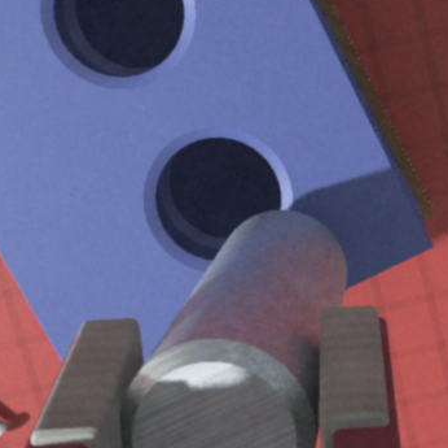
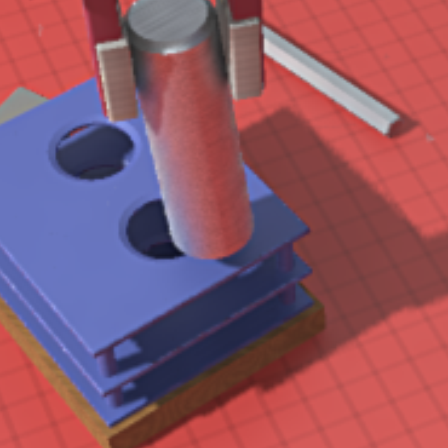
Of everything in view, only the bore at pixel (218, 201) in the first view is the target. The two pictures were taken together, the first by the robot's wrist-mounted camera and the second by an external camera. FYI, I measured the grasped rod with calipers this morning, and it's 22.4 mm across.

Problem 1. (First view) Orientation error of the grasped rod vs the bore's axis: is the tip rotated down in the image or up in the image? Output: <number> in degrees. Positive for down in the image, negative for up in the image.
1
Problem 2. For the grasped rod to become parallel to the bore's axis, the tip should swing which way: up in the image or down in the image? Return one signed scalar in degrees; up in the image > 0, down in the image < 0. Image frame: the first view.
1
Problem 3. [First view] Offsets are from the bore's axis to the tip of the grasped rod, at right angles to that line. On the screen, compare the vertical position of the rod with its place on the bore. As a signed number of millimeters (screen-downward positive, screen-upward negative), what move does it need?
-11.0 mm
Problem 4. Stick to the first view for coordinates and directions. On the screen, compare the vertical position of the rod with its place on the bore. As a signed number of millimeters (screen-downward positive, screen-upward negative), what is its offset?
+11.0 mm
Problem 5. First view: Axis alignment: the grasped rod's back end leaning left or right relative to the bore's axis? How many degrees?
left, 3°
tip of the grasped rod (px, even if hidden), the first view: x=283, y=270
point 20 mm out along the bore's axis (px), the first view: x=206, y=225
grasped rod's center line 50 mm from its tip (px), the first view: x=247, y=360
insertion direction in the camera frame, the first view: [-0.03, -0.21, 0.98]
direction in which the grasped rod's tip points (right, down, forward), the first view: [0.03, -0.20, 0.98]
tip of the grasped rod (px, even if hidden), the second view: x=213, y=232
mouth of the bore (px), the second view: x=166, y=225
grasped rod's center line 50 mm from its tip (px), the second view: x=186, y=100
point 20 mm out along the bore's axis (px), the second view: x=159, y=176
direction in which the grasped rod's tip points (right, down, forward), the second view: [0.03, 0.60, 0.80]
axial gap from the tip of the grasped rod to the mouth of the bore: 7.0 mm
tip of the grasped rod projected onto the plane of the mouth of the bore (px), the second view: x=215, y=248
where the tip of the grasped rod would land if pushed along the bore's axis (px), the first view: x=285, y=260
